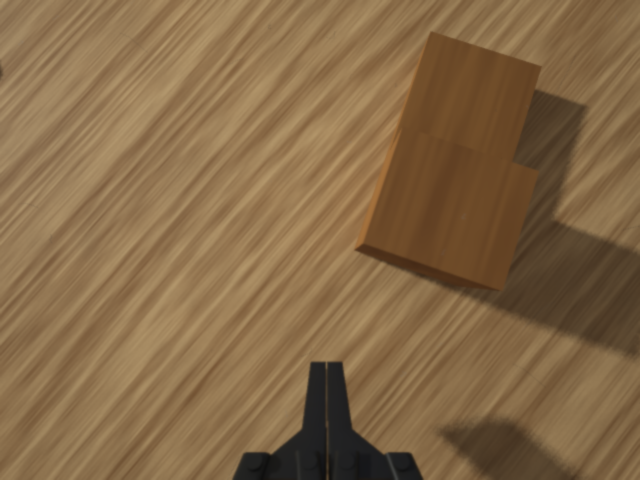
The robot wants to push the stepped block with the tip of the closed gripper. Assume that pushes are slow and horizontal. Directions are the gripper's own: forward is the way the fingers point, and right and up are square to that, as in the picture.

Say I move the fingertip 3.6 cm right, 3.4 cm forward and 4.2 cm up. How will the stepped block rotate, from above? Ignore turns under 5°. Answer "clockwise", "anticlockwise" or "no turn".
no turn

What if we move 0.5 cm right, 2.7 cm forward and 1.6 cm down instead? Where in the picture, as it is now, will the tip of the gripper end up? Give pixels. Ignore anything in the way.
[337, 349]

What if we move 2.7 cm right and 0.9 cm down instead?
[395, 394]

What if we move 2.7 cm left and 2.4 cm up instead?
[246, 334]

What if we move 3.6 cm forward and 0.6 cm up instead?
[325, 300]
